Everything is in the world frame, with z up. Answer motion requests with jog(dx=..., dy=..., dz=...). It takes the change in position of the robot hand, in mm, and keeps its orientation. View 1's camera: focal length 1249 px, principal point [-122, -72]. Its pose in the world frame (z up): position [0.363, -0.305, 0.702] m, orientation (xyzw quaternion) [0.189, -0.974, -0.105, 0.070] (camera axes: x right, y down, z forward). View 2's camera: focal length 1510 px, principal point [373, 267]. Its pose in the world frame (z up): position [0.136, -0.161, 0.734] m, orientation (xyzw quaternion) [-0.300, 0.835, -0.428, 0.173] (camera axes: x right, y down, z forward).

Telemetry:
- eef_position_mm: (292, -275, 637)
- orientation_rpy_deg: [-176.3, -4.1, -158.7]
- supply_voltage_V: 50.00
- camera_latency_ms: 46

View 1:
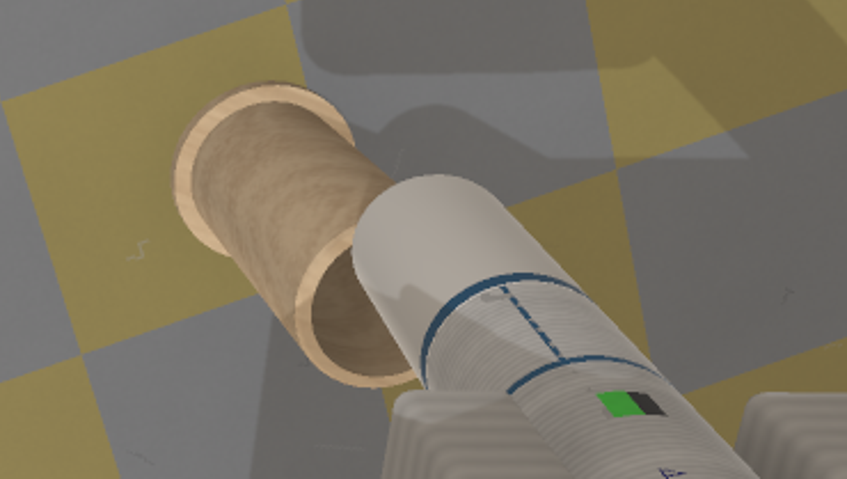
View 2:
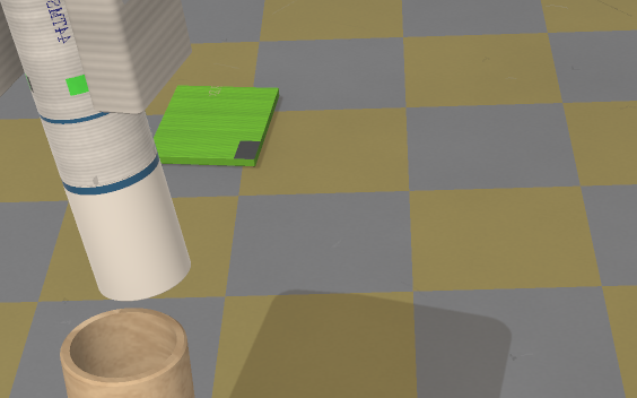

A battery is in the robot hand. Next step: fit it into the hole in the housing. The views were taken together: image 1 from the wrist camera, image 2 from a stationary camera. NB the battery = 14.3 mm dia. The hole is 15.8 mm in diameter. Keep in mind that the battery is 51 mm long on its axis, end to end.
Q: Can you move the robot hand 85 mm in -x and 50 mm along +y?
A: jog(dx=-85, dy=50, dz=0)

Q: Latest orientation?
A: [-176.3, -4.1, -158.7]

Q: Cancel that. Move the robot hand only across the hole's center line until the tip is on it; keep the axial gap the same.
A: jog(dx=-4, dy=9, dz=0)
